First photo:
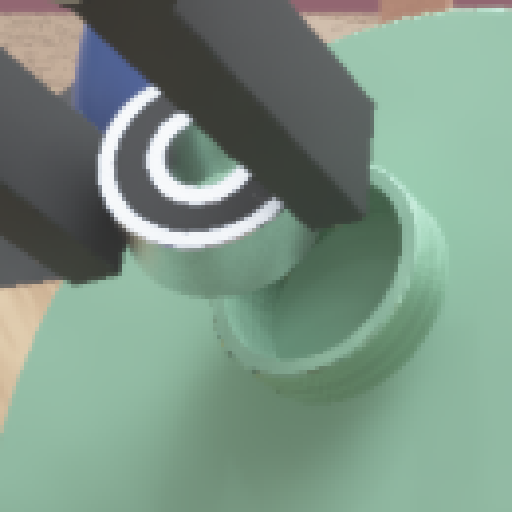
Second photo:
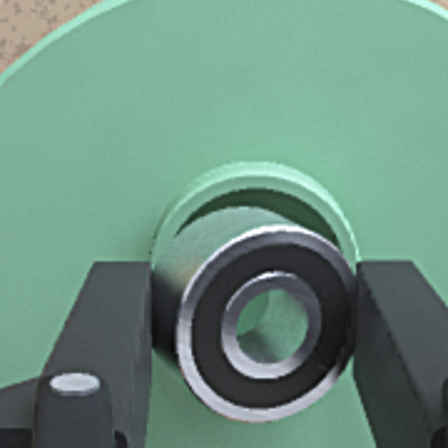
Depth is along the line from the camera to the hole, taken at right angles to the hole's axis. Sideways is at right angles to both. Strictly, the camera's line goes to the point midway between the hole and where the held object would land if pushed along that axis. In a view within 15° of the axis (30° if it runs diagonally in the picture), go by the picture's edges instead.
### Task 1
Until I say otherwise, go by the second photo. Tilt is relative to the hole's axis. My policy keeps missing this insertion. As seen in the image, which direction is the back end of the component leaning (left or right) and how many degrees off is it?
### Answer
Right, 21 degrees
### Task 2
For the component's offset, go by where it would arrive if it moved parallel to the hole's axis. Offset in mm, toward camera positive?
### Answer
1.6 mm
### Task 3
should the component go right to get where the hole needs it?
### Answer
yes
